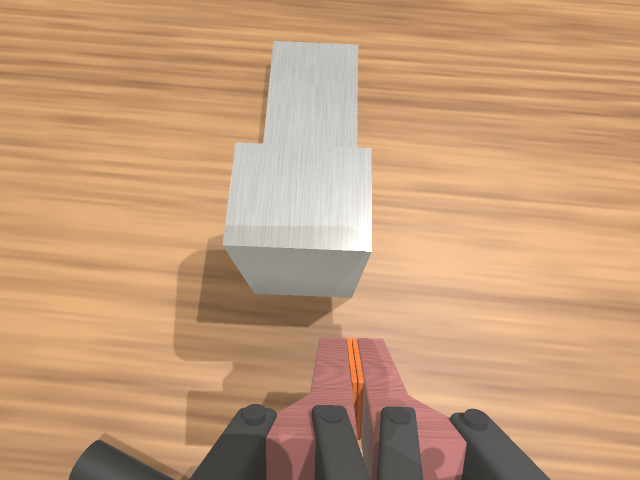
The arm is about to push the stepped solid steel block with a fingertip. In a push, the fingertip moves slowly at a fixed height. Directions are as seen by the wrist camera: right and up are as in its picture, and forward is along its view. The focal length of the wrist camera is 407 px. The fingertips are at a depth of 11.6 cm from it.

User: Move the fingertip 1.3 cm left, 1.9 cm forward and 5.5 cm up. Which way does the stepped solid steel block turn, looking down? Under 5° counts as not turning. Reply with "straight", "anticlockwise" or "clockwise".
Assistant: straight
